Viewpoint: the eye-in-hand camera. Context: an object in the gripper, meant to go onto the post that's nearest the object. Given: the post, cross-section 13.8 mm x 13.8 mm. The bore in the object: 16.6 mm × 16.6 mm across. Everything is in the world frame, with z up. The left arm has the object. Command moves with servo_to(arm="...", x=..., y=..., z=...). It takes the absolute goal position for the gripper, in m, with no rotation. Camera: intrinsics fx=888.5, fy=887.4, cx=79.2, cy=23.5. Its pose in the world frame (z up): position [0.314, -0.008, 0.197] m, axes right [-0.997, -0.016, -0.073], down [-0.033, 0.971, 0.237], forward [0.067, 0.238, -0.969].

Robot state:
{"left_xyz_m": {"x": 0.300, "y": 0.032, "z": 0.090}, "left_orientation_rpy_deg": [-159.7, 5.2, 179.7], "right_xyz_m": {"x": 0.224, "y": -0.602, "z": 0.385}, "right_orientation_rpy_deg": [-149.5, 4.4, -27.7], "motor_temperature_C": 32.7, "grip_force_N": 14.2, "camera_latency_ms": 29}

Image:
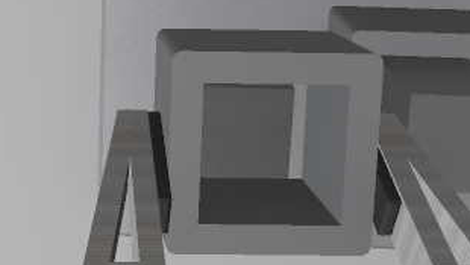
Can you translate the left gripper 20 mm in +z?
servo_to(arm="left", x=0.300, y=0.032, z=0.110)
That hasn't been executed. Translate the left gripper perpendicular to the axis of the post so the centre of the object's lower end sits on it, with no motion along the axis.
servo_to(arm="left", x=0.300, y=0.035, z=0.090)
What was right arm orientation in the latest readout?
[-149.5, 4.4, -27.7]
